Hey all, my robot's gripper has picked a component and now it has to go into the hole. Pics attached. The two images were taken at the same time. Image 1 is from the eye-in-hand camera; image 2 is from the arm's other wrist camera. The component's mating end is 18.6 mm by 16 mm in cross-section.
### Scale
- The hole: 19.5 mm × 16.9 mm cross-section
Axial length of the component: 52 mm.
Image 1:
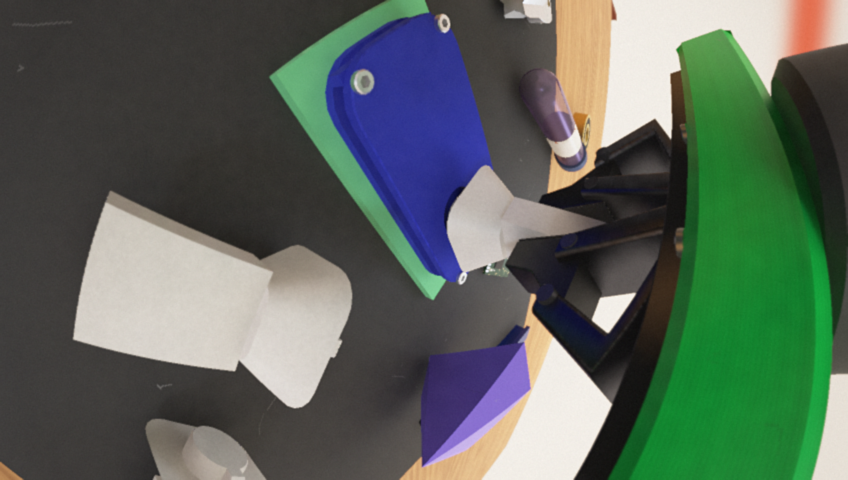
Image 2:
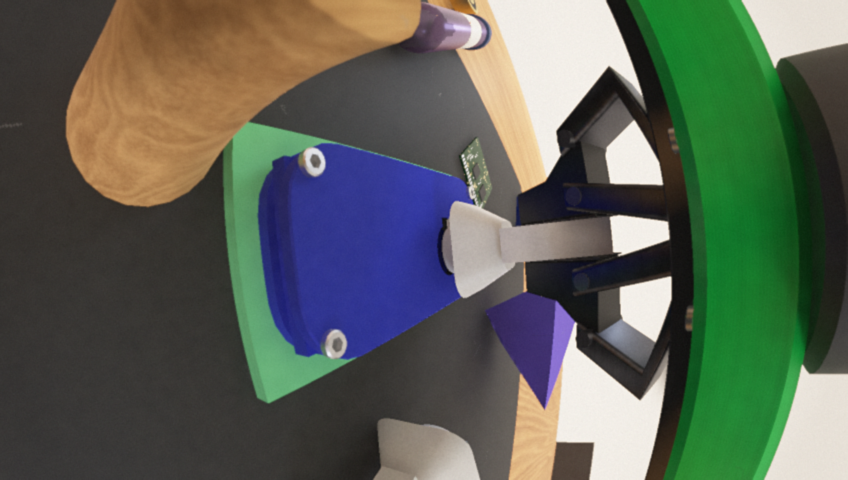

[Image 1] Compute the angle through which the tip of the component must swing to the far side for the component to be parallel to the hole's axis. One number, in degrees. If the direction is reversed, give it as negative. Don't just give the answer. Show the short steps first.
Tip at (460,215)
20 mm back along its center line: (511,231)
If it were straight, that would be at (511,231)
The difference has a component of 0.0 px to the far side
At about 1.02 px/mm, that's 0.0 / 1.02 = 0.0 mm
Its rear end leans asin(0.0 / 20) = 0° that way
Answer: 0
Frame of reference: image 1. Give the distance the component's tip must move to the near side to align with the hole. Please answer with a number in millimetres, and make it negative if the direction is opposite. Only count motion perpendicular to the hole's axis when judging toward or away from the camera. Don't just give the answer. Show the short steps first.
Image 1: tip at (460,215), hole at (458,210)
Image 2: tip at (451,250), hole at (448,250)
Let g be the gap along the axis, d the offset away from image 1's camera, and s the offset downward in image 1
s ≈ 1.6 mm
In image 1 it looks 1.2 mm out along the axis: 0.87 g + 0.5 d = 1.2
In image 2 it looks 0.0 mm across the axis (down is positive): -0.59 d + 0.81 s = 0.0
Solving: g = 0.1 mm, d = 2.2 mm
Answer: 2.2
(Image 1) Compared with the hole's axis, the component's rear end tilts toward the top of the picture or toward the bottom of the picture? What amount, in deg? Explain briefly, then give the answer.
Tip at (460,215)
20 mm back along its center line: (511,231)
If it were straight, that would be at (511,231)
The difference has a component of 0.0 px toward the bottom of the picture
At about 3.09 px/mm, that's 0.0 / 3.09 = 0.0 mm
Its rear end leans asin(0.0 / 20) = 0° that way
Answer: 0°
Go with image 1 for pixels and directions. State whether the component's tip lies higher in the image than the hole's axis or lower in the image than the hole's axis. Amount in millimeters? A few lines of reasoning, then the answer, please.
Tip at (460,215), hole at (458,210)
Gap along the axis ≈ 0.2 mm
Pushed straight in, it lands at (459,215)
Its miss has a component of 4.5 px toward the bottom of the picture
Scale that way ≈ 2.86 px/mm
Offset = 4.5 / 2.86 = 1.6 mm
Answer: Lower, 1.6 mm
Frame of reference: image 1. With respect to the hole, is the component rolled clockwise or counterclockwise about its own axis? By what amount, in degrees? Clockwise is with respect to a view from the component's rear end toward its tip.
Clockwise, 2°
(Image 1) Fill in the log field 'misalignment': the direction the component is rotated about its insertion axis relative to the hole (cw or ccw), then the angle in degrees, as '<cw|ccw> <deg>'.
cw 2
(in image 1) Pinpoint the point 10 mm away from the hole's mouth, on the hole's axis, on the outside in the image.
(483,217)
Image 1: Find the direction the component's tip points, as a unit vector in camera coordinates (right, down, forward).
[-0.78, -0.29, 0.56]
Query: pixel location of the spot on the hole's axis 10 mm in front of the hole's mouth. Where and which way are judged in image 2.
(476,247)
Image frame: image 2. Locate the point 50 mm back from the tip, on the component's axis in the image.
(602,235)
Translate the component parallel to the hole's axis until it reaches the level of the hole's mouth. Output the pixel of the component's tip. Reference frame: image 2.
(451,250)
